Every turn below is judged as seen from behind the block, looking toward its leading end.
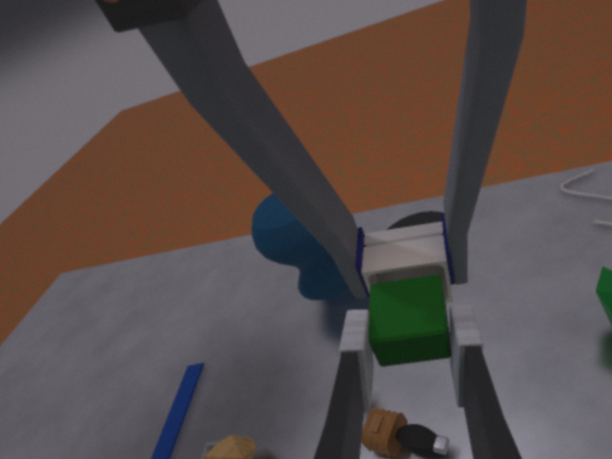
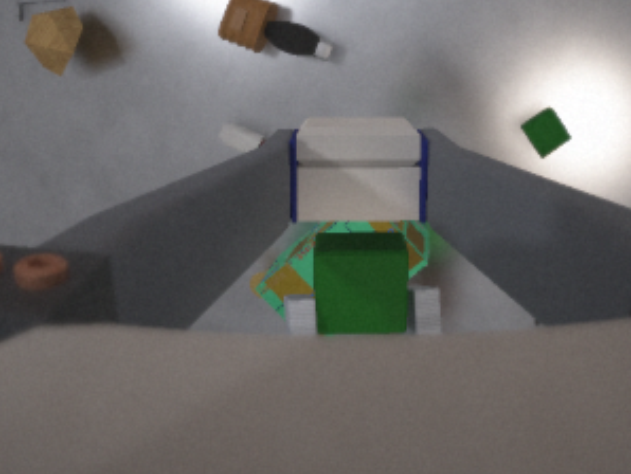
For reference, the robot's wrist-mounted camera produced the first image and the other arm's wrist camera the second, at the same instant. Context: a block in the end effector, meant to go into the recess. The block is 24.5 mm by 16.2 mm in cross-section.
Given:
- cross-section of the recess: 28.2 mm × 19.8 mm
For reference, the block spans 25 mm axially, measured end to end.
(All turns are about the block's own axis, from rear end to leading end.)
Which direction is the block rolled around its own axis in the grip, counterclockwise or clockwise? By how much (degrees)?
counterclockwise, 9.1°
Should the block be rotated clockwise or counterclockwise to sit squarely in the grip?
clockwise
